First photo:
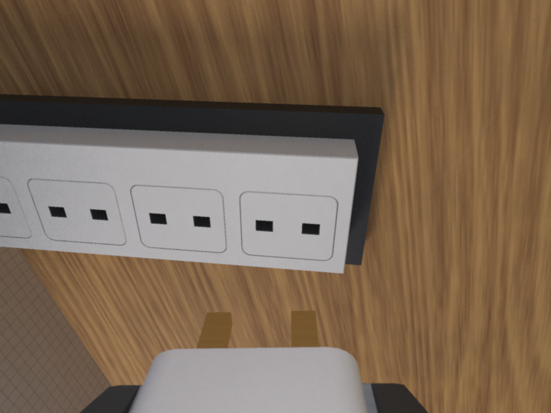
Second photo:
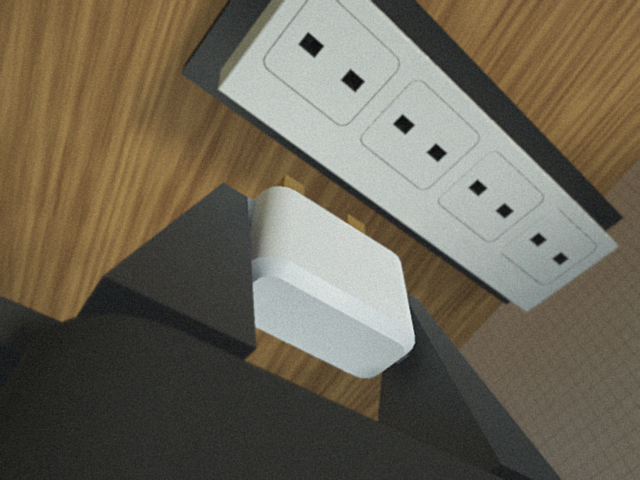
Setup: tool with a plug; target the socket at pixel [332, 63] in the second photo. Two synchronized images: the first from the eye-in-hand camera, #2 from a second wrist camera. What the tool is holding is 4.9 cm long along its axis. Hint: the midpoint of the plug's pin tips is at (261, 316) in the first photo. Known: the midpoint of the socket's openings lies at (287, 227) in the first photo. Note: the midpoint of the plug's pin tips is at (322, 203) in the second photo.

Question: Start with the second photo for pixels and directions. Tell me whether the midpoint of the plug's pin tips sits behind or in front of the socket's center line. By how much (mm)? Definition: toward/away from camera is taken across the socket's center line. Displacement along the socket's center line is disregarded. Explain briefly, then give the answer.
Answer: The second photo: leading end at (322, 203), socket at (332, 63)
The first photo: leading end at (261, 316), socket at (287, 227)
Let g be the gap along the axis, d the offset away from the second photo's camera, and s the offset to the right in the second photo
s ≈ -16.0 mm
In the second photo it looks 34.1 mm out along the axis: 0.33 g + 0.94 d + 0.11 s = 34.1
In the first photo it looks 24.2 mm out along the axis: 0.54 g - 0.39 d + 0.75 s = 24.2
Solving: g = 75.5 mm, d = 11.7 mm
=> 11.7 mm behind

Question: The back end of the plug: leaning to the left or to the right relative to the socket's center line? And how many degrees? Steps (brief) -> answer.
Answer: Leading end at (322, 203)
30 mm back along its center line: (321, 273)
If it were straight, that would be at (335, 271)
The difference has a component of 13.4 px to the left
At about 4.14 px/mm, that's 13.4 / 4.14 = 3.2 mm
Its back end leans asin(3.2 / 30) = 6° that way, so its leading end points to the right
=> 6 degrees left

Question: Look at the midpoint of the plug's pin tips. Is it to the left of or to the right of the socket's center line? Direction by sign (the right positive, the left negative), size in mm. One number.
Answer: -16.0

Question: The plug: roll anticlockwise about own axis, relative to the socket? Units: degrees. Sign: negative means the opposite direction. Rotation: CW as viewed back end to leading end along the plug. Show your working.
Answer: Across its leading end, its midline runs from (281, 178) to (359, 227)
Matched to the socket, that would run from (283, 175) to (357, 229)
So it's rolled about 4° anticlockwise
=> 4

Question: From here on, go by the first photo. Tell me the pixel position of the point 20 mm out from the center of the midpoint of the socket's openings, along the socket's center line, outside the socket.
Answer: (283, 252)

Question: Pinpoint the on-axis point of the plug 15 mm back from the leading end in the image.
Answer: (256, 362)

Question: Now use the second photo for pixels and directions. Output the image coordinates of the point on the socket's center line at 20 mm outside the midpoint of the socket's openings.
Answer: (339, 81)

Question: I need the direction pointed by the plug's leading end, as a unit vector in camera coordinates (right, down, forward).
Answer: [0.01, -0.61, 0.79]

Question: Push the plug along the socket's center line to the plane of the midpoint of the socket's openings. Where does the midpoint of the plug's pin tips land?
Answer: (302, 103)

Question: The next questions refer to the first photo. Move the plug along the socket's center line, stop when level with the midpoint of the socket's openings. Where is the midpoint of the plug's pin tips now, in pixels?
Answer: (286, 189)

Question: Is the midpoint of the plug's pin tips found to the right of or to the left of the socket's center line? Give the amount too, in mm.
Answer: 3.5 mm left

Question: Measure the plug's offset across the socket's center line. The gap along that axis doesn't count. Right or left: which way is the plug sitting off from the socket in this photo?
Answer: left
